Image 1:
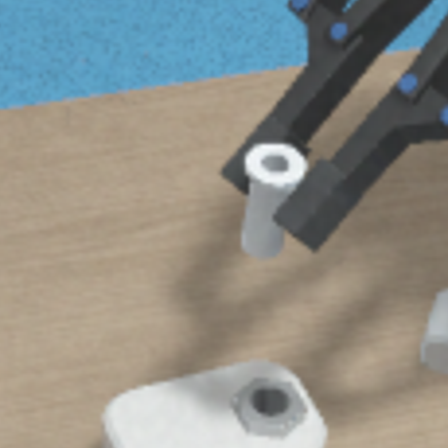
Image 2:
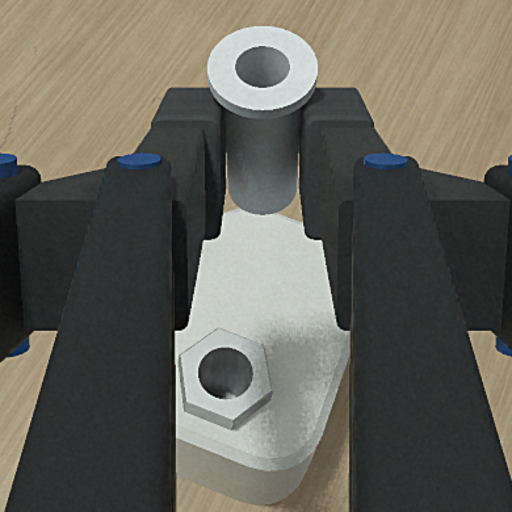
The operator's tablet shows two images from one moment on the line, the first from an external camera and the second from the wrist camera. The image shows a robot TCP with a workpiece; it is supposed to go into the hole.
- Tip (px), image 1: (262, 243)
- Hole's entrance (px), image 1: (270, 401)
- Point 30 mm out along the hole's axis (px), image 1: (276, 326)
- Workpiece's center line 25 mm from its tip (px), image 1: (273, 177)
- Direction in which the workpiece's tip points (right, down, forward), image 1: [-0.06, 0.72, 0.69]
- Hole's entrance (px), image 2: (225, 372)
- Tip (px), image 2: (262, 185)
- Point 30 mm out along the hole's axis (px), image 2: (236, 310)
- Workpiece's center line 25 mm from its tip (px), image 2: (262, 88)
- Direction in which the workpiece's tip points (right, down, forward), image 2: [0.00, 0.58, 0.81]
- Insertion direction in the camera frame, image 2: [-0.10, 0.57, 0.81]
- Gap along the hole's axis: 63.6 mm
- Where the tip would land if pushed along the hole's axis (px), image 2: (233, 345)
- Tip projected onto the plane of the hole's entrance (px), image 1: (250, 408)
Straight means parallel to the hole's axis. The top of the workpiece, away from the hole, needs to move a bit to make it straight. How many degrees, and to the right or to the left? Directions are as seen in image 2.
6° to the right
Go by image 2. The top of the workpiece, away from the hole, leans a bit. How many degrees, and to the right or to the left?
6° to the left
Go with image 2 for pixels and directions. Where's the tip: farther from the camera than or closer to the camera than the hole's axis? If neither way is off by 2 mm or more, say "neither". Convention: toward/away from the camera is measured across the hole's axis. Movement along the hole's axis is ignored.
Farther
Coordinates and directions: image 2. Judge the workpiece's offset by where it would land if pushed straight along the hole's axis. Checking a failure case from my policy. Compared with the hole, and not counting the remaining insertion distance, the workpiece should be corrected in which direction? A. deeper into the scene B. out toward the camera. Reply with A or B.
B
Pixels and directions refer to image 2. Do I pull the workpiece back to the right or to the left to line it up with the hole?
left
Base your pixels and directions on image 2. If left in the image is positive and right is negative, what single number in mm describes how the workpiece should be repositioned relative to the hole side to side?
+0.7 mm
